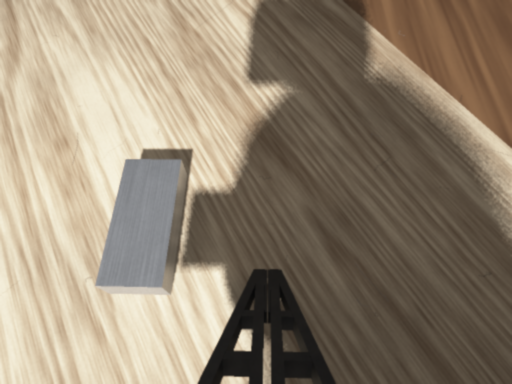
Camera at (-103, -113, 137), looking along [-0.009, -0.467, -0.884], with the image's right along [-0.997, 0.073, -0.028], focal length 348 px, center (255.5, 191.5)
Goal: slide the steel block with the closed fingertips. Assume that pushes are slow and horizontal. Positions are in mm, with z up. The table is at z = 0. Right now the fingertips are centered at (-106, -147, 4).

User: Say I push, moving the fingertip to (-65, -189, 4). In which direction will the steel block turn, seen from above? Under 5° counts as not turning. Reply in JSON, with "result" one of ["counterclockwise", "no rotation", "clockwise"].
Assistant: {"result": "counterclockwise"}

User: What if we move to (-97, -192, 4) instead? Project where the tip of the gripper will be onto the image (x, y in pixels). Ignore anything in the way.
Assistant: (239, 176)

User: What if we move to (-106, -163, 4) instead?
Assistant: (264, 235)

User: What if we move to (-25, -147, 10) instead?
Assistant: (47, 287)
